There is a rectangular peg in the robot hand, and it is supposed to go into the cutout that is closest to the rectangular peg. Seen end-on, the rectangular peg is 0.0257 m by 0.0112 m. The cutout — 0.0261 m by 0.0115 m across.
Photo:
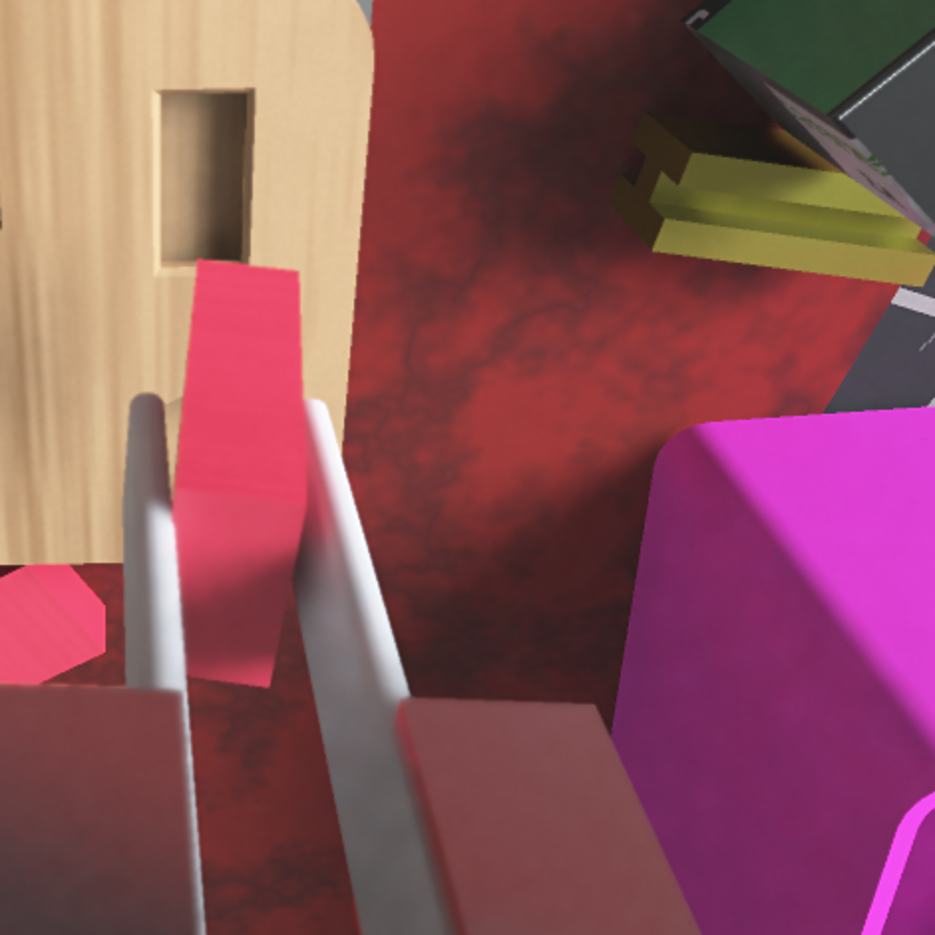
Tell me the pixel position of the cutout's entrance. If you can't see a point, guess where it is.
(202, 186)

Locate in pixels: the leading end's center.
(235, 354)

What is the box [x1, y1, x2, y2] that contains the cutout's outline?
[160, 95, 248, 270]

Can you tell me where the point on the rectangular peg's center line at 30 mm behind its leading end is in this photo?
(226, 563)

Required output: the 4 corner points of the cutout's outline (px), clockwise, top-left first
(160, 97), (248, 95), (242, 269), (160, 270)

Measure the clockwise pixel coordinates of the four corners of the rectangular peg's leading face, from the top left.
(197, 259), (299, 270), (270, 440), (178, 429)

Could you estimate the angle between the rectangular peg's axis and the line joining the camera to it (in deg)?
40°

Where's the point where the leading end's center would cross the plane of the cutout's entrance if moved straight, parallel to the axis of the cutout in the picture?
(213, 236)

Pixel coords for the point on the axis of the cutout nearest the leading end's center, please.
(223, 297)

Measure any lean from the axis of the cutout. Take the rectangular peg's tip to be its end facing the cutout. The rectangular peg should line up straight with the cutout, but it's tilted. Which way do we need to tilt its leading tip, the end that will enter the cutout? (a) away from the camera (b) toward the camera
a

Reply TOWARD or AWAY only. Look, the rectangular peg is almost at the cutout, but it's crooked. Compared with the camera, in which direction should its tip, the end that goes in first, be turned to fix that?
AWAY

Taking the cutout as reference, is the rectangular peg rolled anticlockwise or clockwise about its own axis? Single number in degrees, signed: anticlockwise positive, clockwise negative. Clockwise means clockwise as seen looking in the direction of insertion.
-4

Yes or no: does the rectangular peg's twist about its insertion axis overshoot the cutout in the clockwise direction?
Yes

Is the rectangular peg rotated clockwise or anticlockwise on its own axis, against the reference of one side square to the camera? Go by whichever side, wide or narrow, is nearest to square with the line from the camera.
clockwise

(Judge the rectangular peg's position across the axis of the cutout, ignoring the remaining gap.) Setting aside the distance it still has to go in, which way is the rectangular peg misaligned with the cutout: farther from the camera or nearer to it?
Farther

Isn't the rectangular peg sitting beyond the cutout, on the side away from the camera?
Yes

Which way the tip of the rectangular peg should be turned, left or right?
It should be turned to the left.

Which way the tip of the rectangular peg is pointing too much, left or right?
It points too much to the right.

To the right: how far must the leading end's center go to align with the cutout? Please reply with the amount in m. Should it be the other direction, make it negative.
0.000
